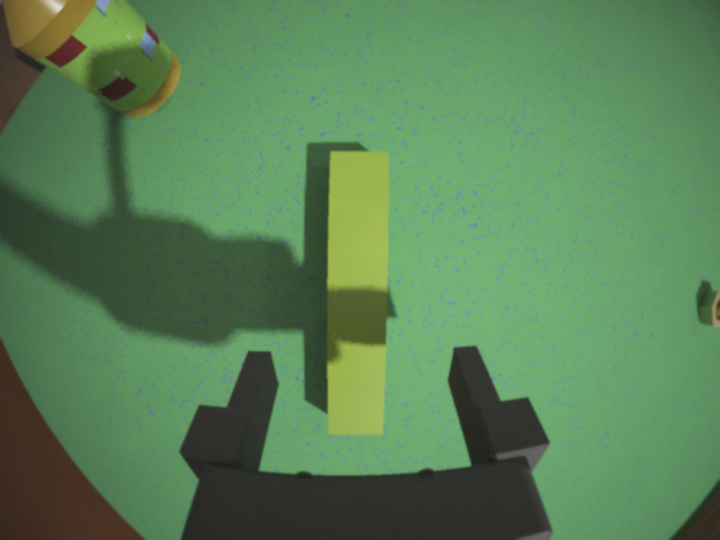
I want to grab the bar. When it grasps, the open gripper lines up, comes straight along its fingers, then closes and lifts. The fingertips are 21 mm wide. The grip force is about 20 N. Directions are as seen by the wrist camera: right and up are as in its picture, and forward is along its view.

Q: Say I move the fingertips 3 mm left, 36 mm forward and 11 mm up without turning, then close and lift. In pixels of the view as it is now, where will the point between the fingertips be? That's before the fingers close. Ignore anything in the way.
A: (356, 328)

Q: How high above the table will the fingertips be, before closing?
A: 10 mm

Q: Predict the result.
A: It's held firmly, and lifts cleanly.

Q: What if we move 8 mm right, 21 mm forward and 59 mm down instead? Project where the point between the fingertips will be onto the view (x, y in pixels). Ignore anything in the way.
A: (376, 452)

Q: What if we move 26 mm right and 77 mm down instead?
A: (412, 498)

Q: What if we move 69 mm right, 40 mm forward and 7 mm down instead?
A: (477, 354)

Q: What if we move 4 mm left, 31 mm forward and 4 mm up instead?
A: (354, 343)
